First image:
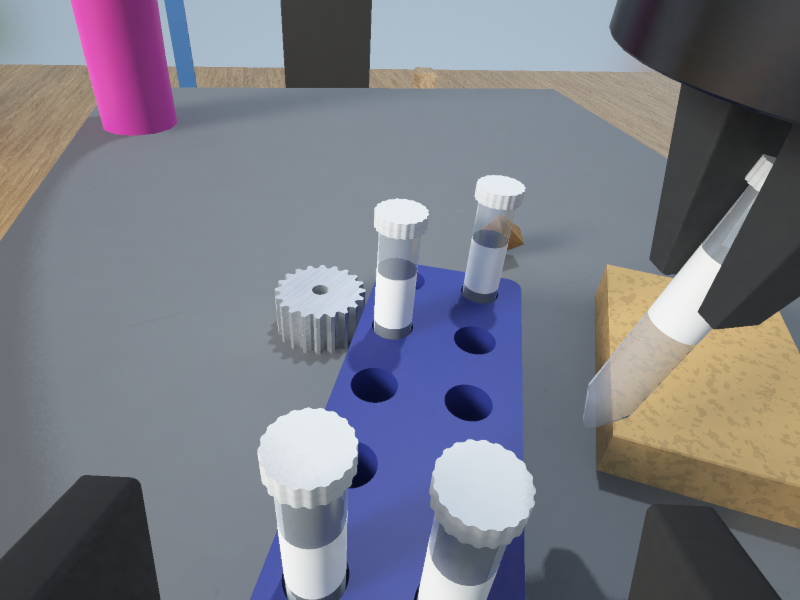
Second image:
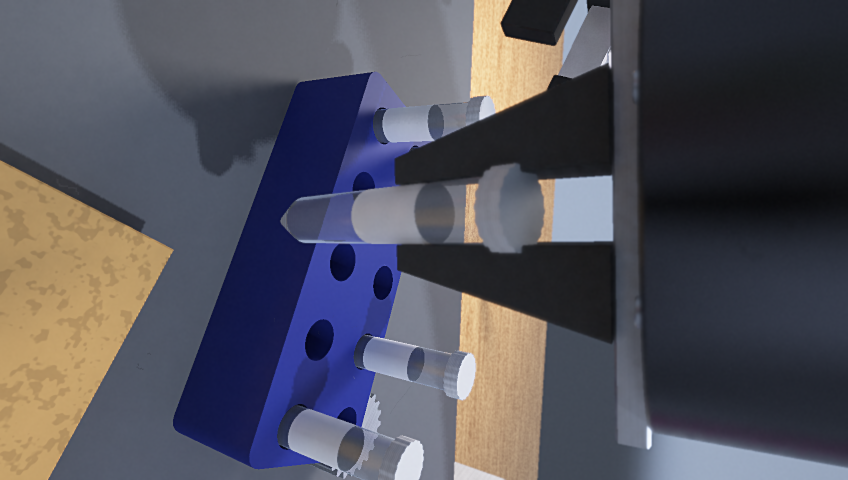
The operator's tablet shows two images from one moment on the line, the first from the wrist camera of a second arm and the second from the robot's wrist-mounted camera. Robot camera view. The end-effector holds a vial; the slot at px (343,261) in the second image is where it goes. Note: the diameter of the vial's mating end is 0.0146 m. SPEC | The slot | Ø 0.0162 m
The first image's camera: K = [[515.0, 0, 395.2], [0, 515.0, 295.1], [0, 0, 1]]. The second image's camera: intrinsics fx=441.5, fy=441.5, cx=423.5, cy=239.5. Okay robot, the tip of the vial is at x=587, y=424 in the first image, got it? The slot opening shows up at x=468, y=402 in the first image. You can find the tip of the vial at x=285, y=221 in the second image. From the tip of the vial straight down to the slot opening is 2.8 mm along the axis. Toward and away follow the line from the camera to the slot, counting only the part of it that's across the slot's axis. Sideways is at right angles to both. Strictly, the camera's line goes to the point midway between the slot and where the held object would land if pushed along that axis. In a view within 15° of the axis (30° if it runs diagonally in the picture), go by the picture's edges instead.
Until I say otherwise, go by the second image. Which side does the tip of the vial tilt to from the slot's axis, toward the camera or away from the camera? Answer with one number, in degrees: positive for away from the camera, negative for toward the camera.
13
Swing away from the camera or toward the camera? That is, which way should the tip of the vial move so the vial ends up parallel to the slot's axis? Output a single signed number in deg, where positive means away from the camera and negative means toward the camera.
-13
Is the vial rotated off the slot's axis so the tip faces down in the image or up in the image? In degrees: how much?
3 degrees down
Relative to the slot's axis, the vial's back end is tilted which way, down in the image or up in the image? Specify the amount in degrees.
3 degrees up
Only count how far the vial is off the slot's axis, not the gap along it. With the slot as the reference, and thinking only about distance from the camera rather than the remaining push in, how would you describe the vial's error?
Closer to the camera than the target
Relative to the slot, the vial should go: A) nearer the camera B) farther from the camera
B
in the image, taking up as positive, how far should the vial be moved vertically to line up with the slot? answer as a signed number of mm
-12.7 mm
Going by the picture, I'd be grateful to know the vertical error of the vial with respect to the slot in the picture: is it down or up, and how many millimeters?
Up, 12.7 mm
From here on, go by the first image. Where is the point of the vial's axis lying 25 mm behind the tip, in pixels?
x=632, y=372
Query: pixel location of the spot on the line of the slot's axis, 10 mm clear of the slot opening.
x=473, y=381
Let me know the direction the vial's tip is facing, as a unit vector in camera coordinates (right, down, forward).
[-0.30, 0.75, 0.60]
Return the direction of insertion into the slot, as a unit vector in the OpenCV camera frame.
[-0.07, 0.80, 0.60]
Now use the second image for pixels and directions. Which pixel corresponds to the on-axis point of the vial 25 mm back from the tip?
x=329, y=218
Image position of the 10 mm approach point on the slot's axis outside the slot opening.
x=362, y=264
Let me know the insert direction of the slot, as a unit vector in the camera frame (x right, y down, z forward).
[-0.87, -0.07, 0.49]
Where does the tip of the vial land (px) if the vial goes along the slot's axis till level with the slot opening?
x=279, y=220
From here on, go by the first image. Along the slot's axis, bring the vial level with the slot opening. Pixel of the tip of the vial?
x=585, y=429
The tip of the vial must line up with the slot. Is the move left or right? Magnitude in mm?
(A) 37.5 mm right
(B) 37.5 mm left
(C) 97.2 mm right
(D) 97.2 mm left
B
